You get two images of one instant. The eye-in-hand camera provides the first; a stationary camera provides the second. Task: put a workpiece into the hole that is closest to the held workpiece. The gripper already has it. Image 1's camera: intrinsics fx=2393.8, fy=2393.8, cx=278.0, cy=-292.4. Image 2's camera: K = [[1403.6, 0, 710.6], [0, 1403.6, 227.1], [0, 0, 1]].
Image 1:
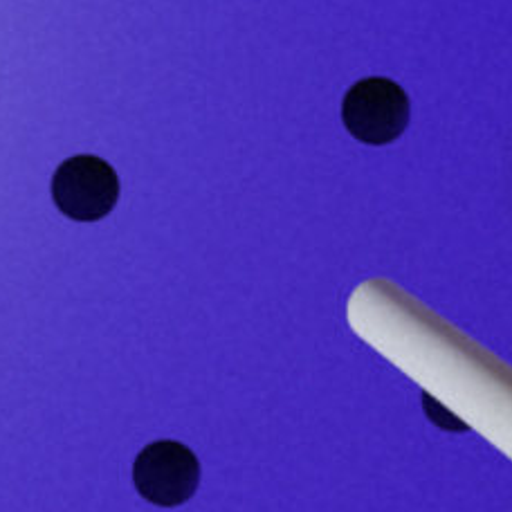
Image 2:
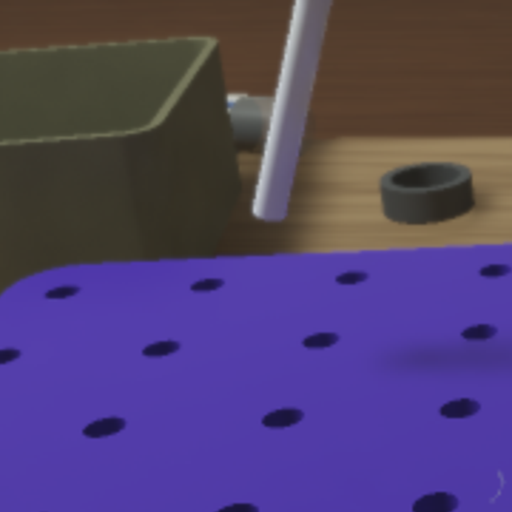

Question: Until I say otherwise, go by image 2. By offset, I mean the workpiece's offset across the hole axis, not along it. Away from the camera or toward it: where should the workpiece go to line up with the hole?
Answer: Away from it
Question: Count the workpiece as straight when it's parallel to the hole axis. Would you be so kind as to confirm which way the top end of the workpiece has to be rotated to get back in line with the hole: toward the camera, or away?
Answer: Away
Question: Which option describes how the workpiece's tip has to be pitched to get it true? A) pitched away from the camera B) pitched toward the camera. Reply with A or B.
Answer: B
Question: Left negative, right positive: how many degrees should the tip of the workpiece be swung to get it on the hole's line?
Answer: 18.0°
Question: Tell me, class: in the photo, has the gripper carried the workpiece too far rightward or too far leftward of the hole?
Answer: It has carried it too far leftward.
